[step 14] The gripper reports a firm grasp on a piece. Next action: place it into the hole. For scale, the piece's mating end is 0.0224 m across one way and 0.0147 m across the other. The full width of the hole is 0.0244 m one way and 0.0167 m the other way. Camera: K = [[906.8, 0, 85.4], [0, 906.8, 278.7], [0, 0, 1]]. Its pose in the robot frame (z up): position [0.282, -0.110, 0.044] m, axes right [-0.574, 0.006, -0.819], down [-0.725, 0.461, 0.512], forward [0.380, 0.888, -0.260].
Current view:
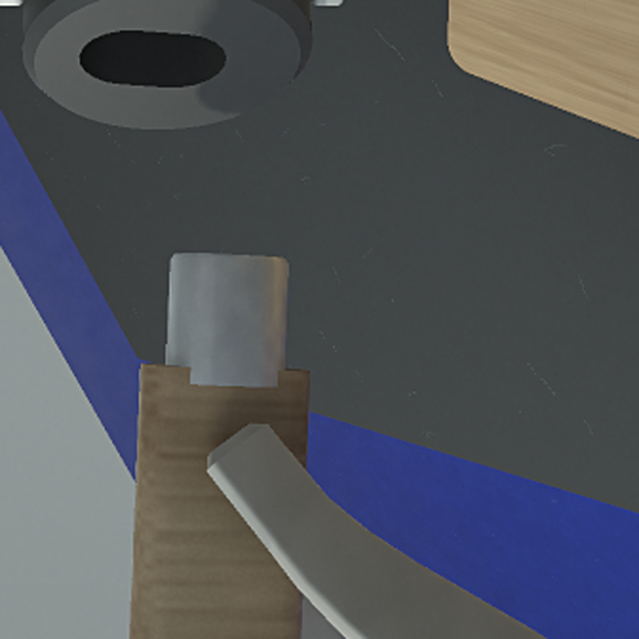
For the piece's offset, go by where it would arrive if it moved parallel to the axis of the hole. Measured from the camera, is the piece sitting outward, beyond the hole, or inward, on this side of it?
Outward
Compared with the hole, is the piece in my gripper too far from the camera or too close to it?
It's too far from the camera.
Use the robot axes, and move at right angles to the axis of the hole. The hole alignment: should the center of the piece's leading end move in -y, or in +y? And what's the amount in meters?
-y, 0.0295 m
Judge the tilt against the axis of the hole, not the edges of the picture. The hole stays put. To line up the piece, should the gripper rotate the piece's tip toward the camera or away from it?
Rotate the tip 15° away from the camera.
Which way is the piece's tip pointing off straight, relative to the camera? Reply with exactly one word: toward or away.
toward
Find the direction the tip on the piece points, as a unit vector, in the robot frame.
[0.72, -0.42, -0.56]
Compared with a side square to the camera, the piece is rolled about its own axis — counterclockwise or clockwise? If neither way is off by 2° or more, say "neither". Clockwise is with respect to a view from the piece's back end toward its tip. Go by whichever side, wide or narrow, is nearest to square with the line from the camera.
clockwise
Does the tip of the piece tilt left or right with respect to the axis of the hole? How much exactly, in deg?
right, 4°
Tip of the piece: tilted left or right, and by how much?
Right by 4°
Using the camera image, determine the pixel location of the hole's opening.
(152,60)
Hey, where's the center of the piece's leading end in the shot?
(229,257)
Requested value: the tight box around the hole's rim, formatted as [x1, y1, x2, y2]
[79, 30, 225, 87]
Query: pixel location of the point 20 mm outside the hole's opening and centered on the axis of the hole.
(154,171)
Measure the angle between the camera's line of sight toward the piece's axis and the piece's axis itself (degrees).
86°
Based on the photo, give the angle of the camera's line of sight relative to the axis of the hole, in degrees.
59°
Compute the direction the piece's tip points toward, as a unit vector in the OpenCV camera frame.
[0.04, -1.00, 0.05]
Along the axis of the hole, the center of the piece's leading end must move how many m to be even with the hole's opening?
0.0239 m
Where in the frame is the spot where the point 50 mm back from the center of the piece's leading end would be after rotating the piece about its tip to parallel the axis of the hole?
(241,532)
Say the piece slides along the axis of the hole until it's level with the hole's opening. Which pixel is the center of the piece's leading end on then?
(224,142)
